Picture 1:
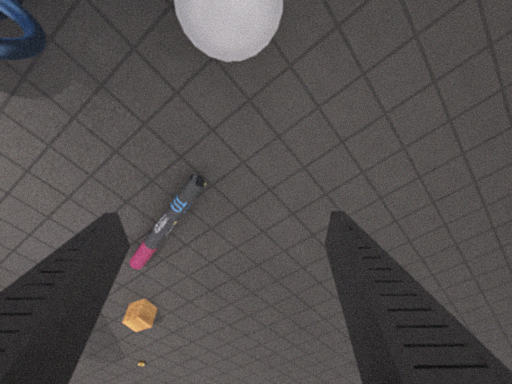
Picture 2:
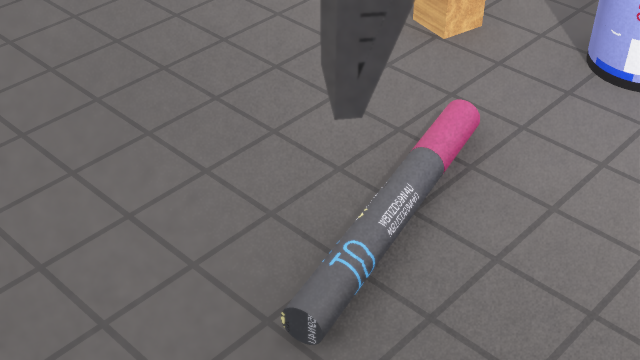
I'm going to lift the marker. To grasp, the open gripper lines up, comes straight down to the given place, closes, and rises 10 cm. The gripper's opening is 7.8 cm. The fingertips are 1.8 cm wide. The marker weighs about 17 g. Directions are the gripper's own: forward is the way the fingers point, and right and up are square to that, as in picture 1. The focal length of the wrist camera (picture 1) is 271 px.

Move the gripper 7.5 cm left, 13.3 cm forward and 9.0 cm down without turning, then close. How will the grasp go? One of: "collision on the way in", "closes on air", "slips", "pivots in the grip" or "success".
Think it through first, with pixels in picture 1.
Open fingertips: (124, 203) and (205, 202)
Their height above the table: 0.6 cm
Way in: clear.
The fingers overlap it by 1.0 cm from their tips.
Width at the pads: 2.6 cm
Once gripped, the pads press on it head-on.
Weight: about 17 g
Center of mass: (163, 226), 3.7 cm horizontally from the middle of where it's gripped
The pads can hold that.
Answer: success

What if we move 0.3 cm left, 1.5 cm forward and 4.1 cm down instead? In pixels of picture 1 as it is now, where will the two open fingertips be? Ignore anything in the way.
(151, 268) and (302, 267)

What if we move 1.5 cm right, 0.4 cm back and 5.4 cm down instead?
(183, 317) and (343, 316)
